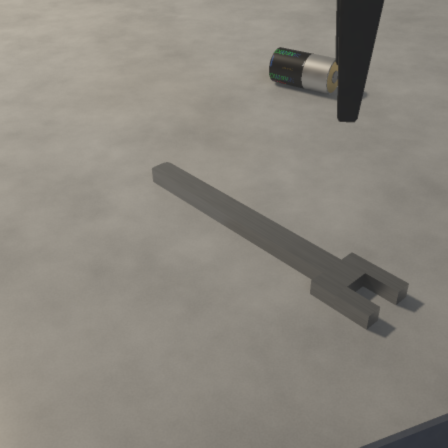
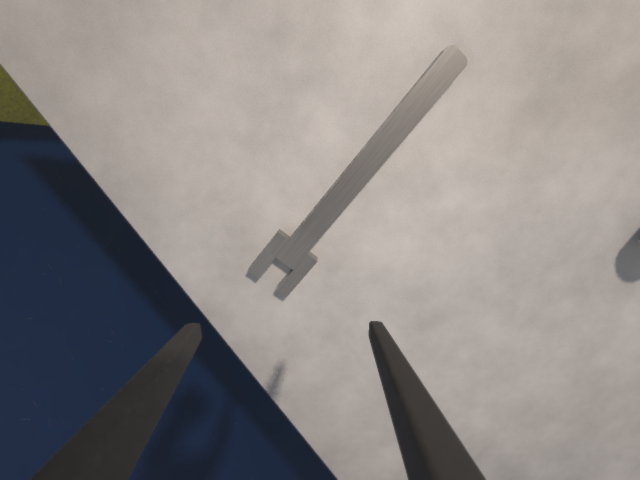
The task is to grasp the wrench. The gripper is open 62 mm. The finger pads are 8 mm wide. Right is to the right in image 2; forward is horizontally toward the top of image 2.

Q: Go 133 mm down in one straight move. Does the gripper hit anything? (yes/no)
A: yes
